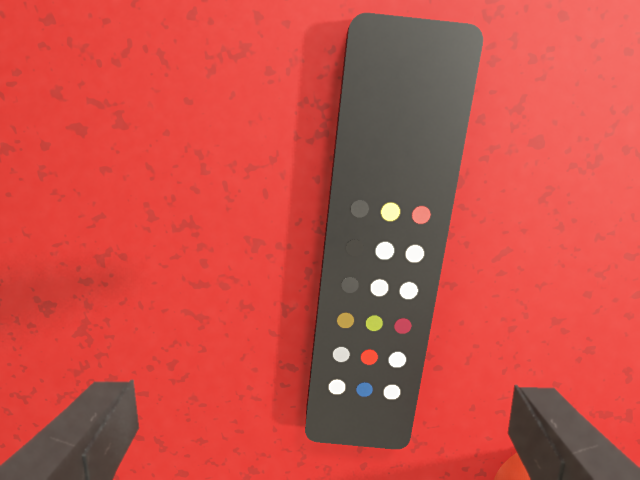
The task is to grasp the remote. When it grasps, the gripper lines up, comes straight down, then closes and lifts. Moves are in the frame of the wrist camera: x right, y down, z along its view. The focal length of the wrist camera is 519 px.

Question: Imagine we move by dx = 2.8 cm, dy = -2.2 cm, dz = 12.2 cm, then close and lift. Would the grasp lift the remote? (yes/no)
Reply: yes

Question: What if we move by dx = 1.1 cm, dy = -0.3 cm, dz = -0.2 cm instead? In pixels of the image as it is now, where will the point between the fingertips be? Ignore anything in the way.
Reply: [385, 394]

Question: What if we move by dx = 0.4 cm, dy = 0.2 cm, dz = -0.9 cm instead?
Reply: [348, 435]

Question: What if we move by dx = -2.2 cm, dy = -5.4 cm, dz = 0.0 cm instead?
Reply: [203, 119]

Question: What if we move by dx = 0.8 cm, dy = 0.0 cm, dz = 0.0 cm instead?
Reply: [364, 406]

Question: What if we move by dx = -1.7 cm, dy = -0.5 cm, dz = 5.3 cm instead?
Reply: [264, 329]

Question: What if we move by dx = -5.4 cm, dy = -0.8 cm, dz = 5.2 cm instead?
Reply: [134, 320]

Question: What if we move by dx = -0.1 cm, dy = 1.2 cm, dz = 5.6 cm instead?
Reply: [319, 388]

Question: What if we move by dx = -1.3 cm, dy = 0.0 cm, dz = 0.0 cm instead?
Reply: [253, 406]
